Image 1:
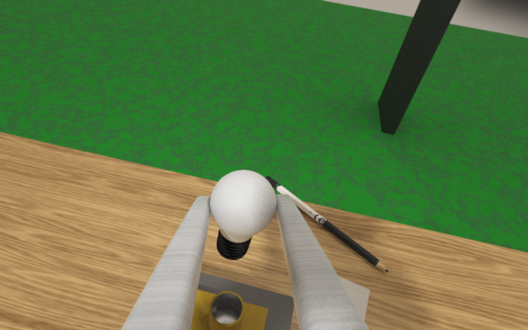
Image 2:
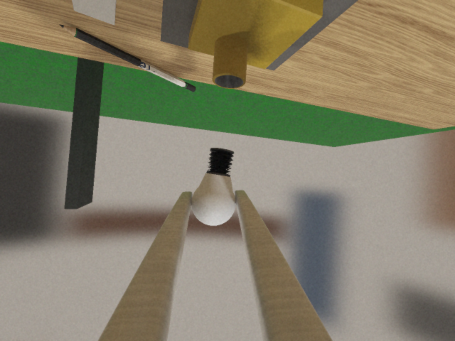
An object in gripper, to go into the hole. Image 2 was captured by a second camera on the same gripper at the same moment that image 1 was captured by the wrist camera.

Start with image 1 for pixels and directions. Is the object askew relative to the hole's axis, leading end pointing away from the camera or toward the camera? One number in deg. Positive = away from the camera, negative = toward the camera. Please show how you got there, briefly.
Leading end at (232, 246)
50 mm back along its center line: (249, 180)
If it were straight, that would be at (237, 179)
The difference has a component of 0.3 px toward the camera
At about 1.75 px/mm, that's 0.3 / 1.75 = 0.2 mm
Its back end leans asin(0.2 / 50) = 0° that way
Answer: 0

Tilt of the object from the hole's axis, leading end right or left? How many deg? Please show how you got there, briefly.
Leading end at (232, 246)
50 mm back along its center line: (249, 180)
If it were straight, that would be at (237, 179)
The difference has a component of 11.7 px right
At about 2.43 px/mm, that's 11.7 / 2.43 = 4.8 mm
Its back end leans asin(4.8 / 50) = 6° that way, so its leading end points left
Answer: Left, 6 degrees

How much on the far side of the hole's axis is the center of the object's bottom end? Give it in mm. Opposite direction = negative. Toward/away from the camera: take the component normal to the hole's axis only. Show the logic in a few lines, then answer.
Image 1: leading end at (232, 246), hole at (227, 307)
Image 2: leading end at (222, 150), hole at (228, 81)
Let g be the gap along the axis, d the offset away from image 1's camera, and s the offset to the right in image 1
s ≈ 0.0 mm
In image 1 it looks 29.2 mm out along the axis: 0.38 g + 0.92 d = 29.2
In image 2 it looks 42.4 mm out along the axis: 0.91 g + 0.41 d - 0.04 s = 42.4
Solving: g = 39.7 mm, d = 15.4 mm
Answer: 15.4

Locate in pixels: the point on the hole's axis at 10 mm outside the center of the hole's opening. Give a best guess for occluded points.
(227, 300)

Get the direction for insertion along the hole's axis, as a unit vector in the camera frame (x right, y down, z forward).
[-0.11, 0.73, 0.68]

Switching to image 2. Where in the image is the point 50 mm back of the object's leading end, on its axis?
(210, 224)

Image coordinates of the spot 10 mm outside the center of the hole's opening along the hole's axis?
(227, 98)

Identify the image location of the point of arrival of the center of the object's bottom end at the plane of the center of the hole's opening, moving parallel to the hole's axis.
(226, 91)

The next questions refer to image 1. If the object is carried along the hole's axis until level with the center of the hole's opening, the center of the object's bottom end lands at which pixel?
(229, 282)

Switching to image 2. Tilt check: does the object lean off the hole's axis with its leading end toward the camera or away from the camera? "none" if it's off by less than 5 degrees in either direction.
none
